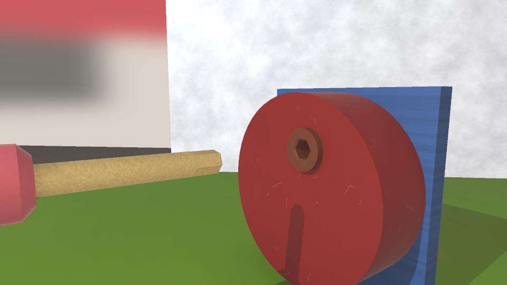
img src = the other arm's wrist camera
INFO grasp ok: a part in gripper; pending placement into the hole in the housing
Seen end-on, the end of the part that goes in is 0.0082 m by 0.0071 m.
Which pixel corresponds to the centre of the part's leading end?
[217, 161]

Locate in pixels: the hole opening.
[301, 149]

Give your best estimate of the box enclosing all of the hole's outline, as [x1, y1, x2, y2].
[294, 140, 308, 159]

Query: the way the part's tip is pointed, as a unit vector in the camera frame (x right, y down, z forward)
[0.80, -0.07, 0.60]

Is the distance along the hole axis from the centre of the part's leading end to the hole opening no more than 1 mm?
no

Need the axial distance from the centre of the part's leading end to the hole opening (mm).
39 mm

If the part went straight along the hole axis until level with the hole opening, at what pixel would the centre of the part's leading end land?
[299, 150]

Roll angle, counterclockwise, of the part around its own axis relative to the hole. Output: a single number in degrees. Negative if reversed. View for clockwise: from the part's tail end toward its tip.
-8

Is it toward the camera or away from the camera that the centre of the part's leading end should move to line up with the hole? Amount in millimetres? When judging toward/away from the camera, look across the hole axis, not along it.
toward, 1 mm

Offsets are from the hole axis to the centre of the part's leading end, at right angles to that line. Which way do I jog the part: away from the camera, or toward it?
toward

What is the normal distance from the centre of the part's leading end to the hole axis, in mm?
1 mm
